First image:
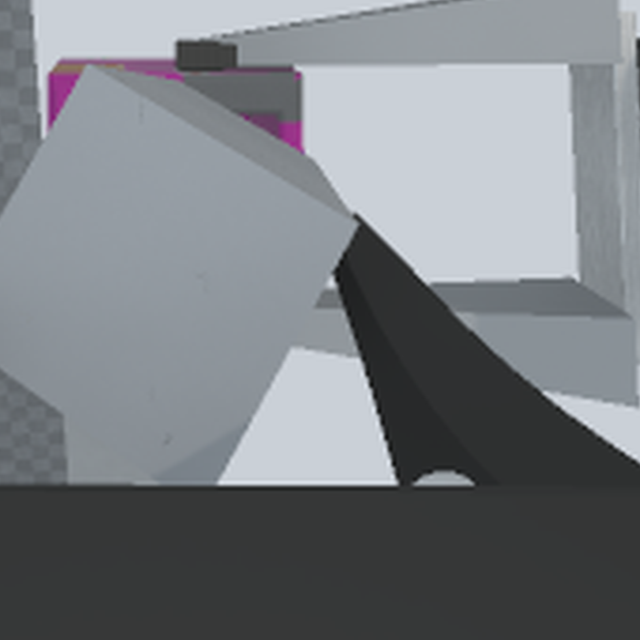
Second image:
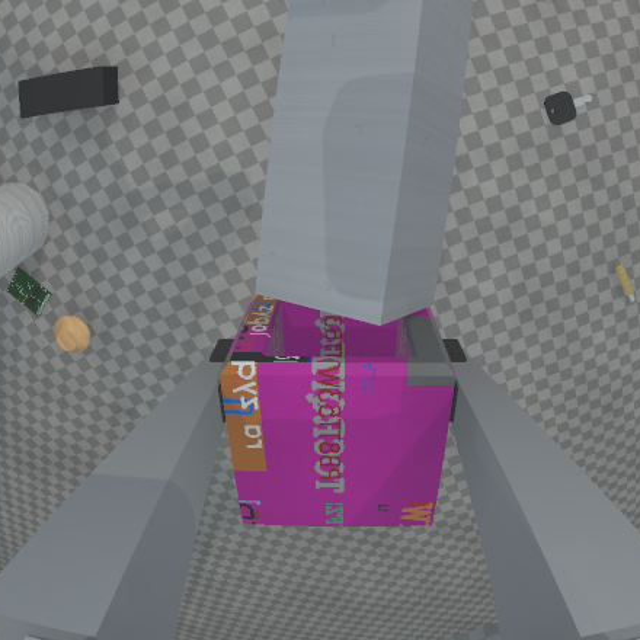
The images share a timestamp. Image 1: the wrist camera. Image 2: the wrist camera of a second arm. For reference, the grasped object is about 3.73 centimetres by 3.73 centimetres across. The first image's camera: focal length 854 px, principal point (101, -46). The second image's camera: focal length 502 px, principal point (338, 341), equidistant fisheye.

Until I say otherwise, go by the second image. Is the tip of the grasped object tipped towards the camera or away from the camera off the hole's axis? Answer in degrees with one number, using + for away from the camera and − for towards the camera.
-10
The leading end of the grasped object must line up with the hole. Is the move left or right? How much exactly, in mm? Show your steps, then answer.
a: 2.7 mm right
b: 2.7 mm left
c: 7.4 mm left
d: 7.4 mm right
Tip at (348, 299), hole at (339, 323)
Gap along the axis ≈ 7.4 mm
Pushed straight in, it lands at (348, 322)
Its miss has a component of 9.3 px right
Scale that way ≈ 3.49 px/mm
Offset = 9.3 / 3.49 = 2.7 mm
So: b
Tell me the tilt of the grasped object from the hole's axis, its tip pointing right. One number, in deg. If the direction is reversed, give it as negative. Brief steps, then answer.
Tip at (348, 299)
50 mm back along its center line: (371, 120)
If it were straight, that would be at (350, 117)
The difference has a component of 22.7 px right
At about 3.84 px/mm, that's 22.7 / 3.84 = 5.9 mm
Its back end leans asin(5.9 / 50) = 7° that way, so its tip points left
So: -7
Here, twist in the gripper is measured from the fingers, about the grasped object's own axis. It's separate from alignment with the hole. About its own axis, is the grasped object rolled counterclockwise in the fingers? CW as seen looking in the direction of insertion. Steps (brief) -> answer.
Across its tip, its midline runs from (294, 286) to (409, 313)
Square in the fingers, that would run from (282, 291) to (414, 307)
So it's rolled about 31° clockwise
So: No
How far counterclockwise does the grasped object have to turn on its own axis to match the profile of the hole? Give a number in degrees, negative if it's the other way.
30
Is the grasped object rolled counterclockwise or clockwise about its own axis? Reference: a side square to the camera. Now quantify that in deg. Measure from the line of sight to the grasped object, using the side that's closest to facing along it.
Clockwise, 27 degrees
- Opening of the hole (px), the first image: (205, 191)
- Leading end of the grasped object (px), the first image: (207, 187)
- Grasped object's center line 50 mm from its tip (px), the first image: (187, 214)
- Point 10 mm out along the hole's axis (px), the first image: (209, 200)
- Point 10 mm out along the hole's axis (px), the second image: (339, 290)
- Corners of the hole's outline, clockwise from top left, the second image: (281, 298), (398, 298), (413, 355), (264, 354)
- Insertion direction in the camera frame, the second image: [0.00, 0.89, 0.45]
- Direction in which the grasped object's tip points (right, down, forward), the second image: [-0.12, 0.95, 0.29]
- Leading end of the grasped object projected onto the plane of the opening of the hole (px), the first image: (204, 180)
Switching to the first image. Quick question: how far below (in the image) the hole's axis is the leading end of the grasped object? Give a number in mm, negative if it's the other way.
-2.7
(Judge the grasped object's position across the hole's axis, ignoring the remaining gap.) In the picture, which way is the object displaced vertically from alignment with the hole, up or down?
Up
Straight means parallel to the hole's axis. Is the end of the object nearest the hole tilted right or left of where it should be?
right
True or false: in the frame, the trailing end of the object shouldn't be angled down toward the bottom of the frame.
False
